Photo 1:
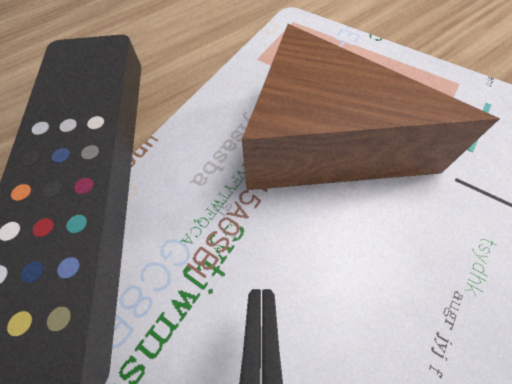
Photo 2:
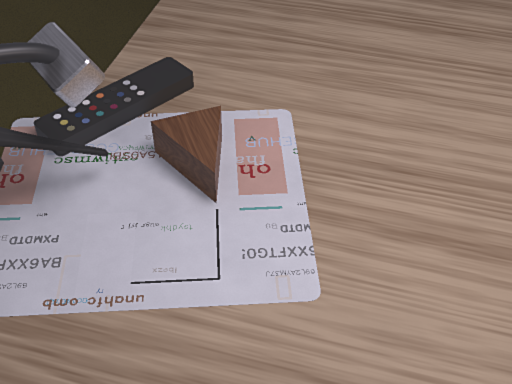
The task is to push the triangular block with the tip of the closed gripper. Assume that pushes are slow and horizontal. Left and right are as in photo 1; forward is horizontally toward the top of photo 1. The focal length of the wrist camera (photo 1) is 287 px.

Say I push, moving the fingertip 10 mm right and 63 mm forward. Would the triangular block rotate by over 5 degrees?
Yes.

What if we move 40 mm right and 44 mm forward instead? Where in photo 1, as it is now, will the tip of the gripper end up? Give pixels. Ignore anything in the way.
[374, 162]

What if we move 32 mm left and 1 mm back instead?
[150, 296]

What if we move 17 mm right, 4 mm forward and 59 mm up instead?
[416, 177]

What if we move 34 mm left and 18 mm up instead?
[112, 282]
